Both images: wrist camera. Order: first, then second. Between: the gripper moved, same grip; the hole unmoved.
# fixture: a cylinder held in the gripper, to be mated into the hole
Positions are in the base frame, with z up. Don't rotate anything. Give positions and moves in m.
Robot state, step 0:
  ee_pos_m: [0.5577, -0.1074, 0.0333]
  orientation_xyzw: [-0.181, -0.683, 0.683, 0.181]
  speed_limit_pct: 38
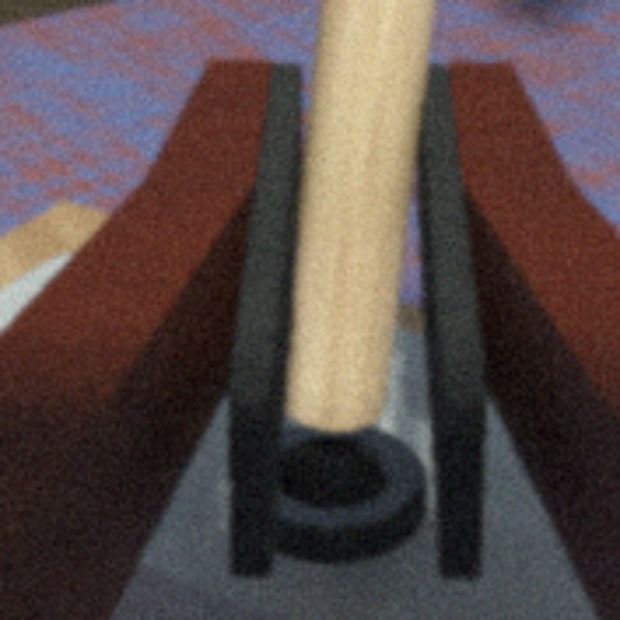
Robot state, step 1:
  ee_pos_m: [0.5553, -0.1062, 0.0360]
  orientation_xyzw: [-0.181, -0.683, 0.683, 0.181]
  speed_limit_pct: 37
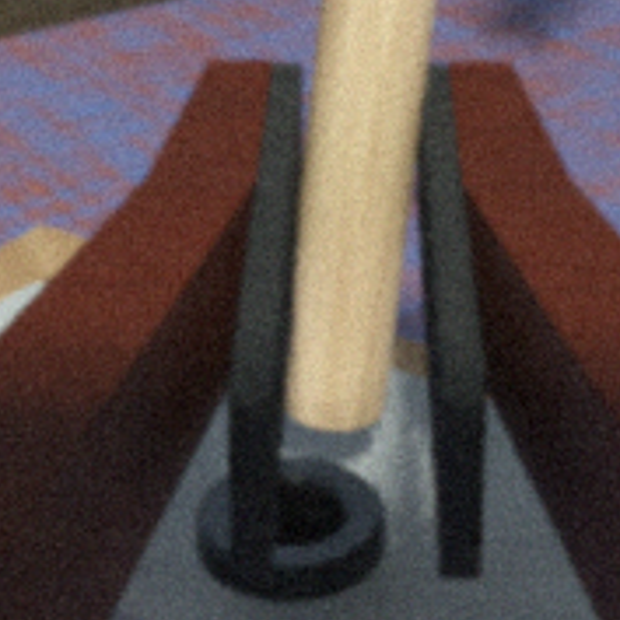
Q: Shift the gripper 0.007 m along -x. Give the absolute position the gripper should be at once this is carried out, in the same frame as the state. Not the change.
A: [0.5483, -0.1062, 0.0360]

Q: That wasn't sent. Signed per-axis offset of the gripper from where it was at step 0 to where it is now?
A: [-0.0024, 0.0012, 0.0027]

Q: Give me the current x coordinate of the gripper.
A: 0.5553 m
